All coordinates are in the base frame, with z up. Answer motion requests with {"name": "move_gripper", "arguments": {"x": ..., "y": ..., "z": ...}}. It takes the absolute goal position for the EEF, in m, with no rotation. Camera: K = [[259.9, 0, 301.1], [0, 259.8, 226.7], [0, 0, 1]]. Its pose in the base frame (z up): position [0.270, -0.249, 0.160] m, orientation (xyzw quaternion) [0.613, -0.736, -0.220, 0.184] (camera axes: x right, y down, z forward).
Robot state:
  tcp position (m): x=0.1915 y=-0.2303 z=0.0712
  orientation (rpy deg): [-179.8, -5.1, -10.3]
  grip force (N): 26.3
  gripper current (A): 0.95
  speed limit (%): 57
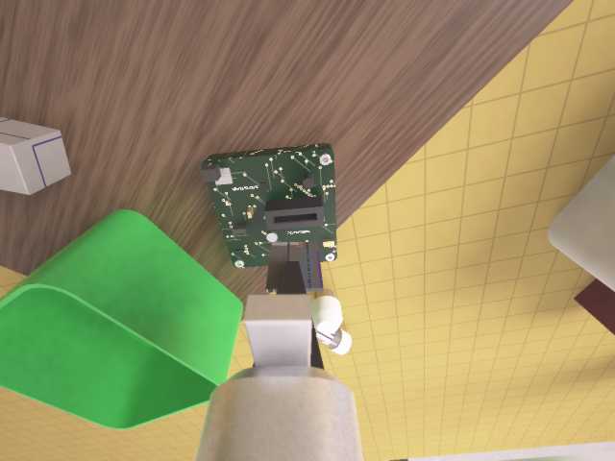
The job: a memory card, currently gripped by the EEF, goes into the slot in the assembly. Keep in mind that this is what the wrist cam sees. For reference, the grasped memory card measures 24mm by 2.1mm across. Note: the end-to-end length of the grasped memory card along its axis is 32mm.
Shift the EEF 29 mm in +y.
{"name": "move_gripper", "arguments": {"x": 0.1915, "y": -0.2013, "z": 0.0712}}

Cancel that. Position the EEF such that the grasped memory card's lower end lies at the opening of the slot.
{"name": "move_gripper", "arguments": {"x": 0.1909, "y": -0.2297, "z": 0.0454}}
